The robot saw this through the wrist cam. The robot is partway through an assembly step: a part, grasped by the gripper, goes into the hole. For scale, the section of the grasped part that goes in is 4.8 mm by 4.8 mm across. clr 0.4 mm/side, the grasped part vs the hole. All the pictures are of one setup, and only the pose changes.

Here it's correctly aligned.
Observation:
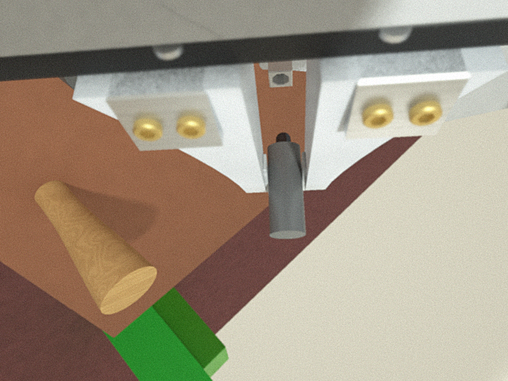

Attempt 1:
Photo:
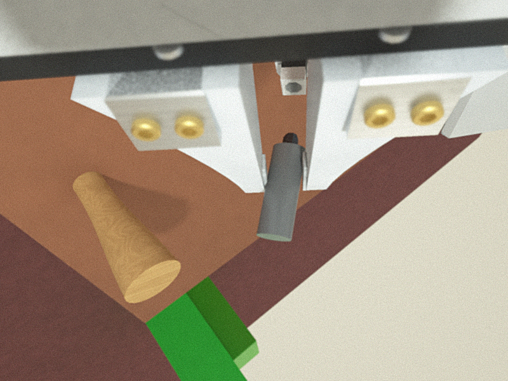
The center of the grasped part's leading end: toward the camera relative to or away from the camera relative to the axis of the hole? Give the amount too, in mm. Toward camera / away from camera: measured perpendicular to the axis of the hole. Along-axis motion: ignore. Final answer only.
2 mm toward
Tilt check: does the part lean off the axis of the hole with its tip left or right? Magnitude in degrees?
6° right

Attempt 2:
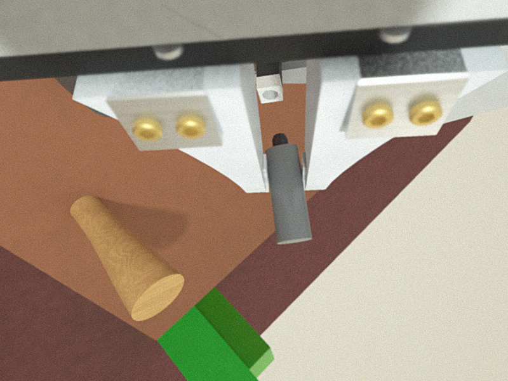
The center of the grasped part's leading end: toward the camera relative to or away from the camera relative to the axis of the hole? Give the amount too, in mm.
8 mm toward
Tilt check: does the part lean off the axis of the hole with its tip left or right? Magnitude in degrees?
6° left

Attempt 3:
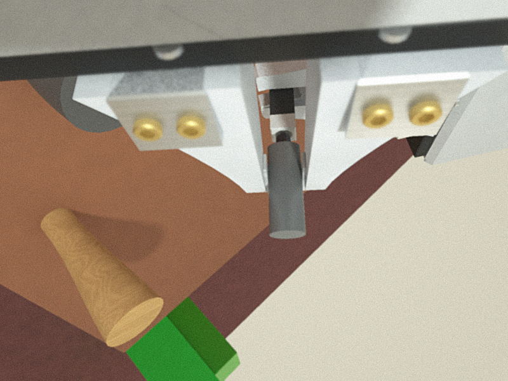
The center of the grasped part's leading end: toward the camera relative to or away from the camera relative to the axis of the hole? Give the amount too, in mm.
3 mm toward
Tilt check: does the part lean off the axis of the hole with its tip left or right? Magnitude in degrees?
0°

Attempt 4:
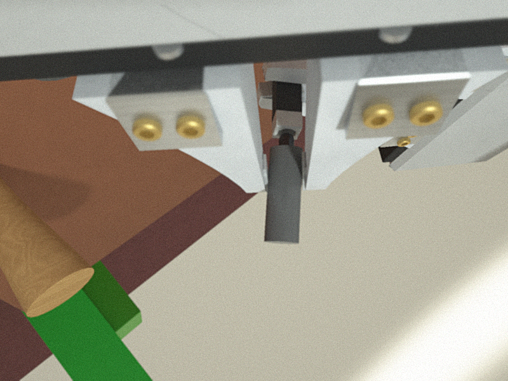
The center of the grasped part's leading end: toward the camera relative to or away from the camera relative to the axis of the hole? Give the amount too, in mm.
0 mm
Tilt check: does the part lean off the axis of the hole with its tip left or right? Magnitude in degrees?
3° right

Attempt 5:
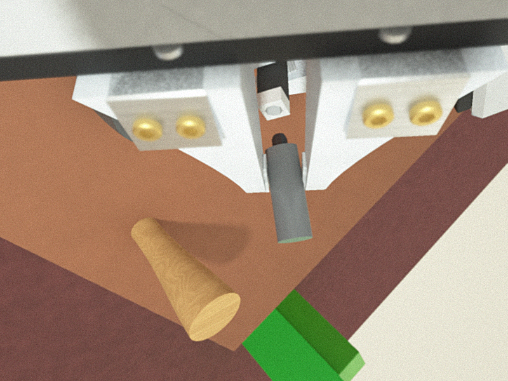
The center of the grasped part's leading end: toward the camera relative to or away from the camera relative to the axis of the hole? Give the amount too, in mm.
1 mm away
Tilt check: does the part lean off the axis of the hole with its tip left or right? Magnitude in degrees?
6° left
